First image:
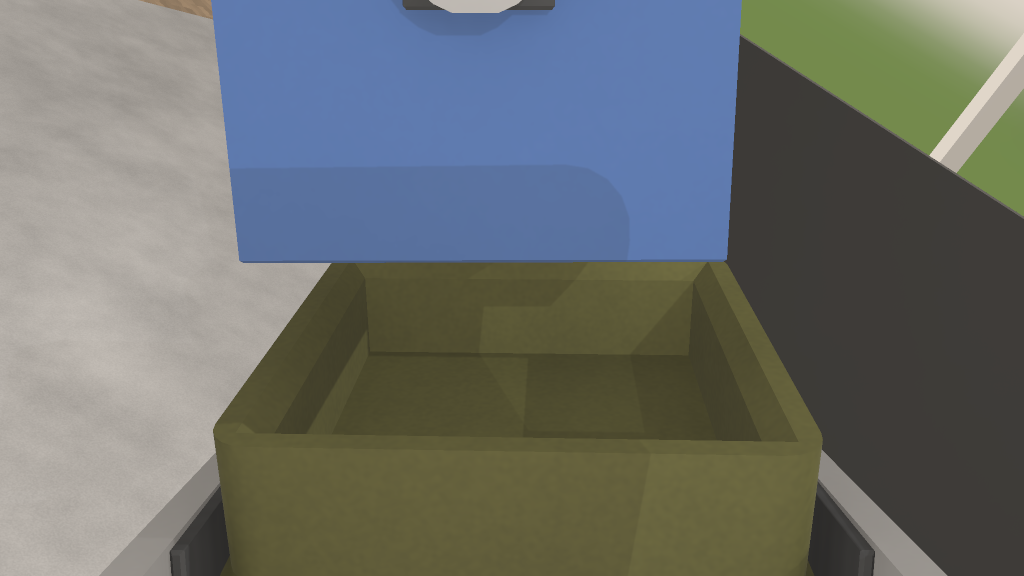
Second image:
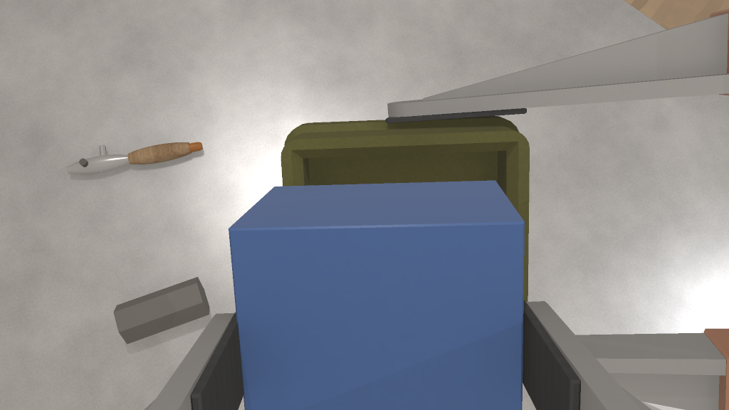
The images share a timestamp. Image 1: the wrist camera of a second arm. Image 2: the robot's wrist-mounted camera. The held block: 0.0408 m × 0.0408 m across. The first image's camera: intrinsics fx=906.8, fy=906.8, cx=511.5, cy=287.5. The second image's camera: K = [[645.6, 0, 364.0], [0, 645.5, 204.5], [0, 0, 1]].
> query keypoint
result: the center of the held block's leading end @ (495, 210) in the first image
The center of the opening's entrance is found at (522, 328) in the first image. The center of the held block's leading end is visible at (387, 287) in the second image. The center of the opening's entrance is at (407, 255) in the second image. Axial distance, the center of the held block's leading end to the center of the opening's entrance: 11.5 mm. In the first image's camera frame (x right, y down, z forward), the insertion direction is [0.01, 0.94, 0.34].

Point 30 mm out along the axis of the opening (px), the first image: (521, 31)
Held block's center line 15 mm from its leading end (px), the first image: (492, 63)
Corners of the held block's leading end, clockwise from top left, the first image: (239, 264), (345, 177), (667, 174), (726, 262)
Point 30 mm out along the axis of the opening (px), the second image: (415, 307)
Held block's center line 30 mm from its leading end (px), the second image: (379, 357)
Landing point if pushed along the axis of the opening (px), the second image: (386, 269)
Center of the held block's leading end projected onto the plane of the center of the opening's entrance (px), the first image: (496, 312)
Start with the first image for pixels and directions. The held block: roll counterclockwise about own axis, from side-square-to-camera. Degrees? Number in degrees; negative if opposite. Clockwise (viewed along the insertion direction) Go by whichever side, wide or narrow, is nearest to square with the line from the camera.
-4
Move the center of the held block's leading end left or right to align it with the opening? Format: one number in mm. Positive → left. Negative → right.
-2.7
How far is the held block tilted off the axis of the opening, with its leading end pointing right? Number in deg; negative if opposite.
0
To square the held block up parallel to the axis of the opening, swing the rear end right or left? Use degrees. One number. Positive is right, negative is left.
0
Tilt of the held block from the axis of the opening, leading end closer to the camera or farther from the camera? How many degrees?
Closer, 3°
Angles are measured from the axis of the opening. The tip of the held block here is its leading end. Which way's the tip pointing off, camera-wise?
Toward the camera.
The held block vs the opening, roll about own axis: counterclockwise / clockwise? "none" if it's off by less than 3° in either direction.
none
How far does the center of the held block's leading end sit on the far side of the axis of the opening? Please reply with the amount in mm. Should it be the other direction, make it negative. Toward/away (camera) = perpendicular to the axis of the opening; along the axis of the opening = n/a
4.6
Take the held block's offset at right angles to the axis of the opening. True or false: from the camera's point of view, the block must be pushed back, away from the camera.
False
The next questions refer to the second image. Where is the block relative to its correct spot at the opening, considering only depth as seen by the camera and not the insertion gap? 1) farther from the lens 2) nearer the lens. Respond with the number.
1
